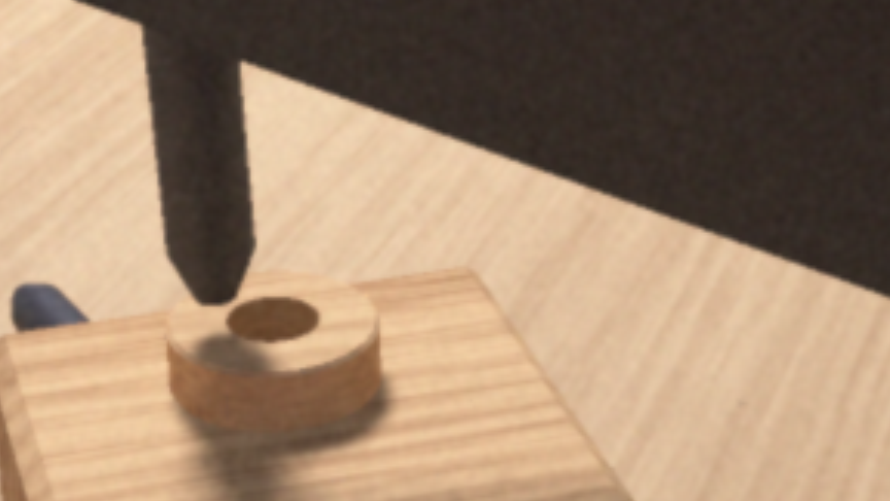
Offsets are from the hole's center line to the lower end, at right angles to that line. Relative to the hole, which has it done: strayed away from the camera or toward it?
toward
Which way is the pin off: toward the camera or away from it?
Toward the camera, 1.0 mm.
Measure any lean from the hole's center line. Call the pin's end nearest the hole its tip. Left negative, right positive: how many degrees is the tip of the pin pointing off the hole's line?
2°
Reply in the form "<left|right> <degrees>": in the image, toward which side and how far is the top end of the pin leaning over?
left 2
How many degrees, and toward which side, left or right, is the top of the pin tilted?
2 degrees, left
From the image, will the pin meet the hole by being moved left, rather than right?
No
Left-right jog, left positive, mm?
-4.7 mm
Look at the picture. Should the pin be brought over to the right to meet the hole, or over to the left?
right
